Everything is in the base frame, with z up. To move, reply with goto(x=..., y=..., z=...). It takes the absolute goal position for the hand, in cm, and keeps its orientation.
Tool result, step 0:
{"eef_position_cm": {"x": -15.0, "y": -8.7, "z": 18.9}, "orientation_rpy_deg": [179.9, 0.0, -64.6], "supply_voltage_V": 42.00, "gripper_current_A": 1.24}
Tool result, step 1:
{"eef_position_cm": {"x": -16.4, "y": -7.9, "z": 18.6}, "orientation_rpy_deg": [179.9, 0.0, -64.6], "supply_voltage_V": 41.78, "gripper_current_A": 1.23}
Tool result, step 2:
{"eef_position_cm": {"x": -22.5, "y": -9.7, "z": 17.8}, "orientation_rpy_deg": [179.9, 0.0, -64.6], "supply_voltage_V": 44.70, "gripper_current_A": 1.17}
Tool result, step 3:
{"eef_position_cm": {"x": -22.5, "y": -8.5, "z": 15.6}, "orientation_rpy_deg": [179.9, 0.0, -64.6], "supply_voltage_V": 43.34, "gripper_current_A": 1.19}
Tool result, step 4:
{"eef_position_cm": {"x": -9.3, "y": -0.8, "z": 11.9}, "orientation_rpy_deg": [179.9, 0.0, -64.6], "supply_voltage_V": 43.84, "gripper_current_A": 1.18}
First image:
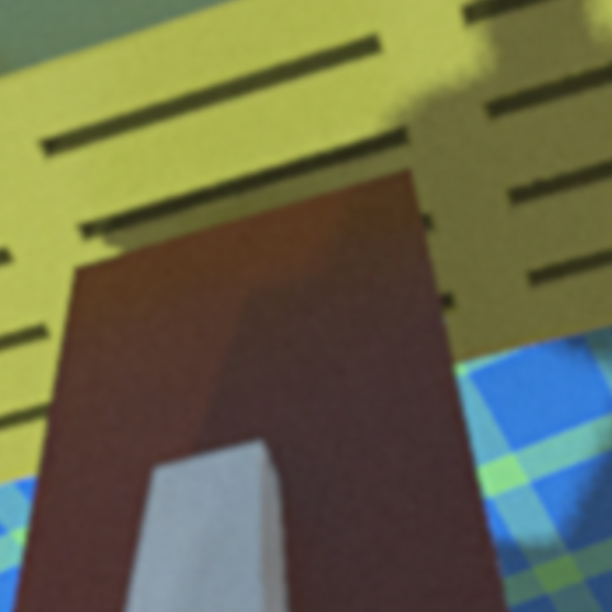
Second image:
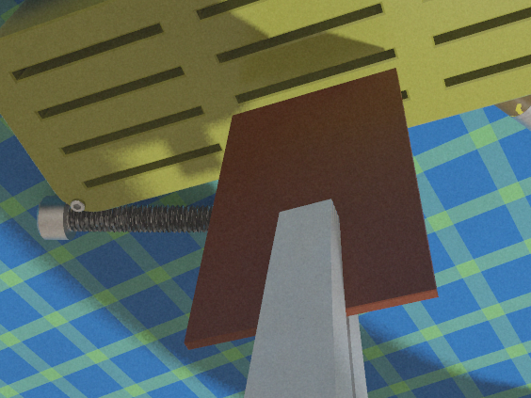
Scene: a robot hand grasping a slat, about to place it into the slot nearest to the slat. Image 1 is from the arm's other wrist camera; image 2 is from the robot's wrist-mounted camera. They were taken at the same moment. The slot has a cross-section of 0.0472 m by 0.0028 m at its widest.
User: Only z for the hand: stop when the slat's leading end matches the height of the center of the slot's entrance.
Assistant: goto(x=-9.3, y=-0.8, z=10.9)

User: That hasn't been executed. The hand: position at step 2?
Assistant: {"x": -22.5, "y": -9.7, "z": 17.8}

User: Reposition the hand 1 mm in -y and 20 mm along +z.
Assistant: goto(x=-9.3, y=-0.9, z=13.9)
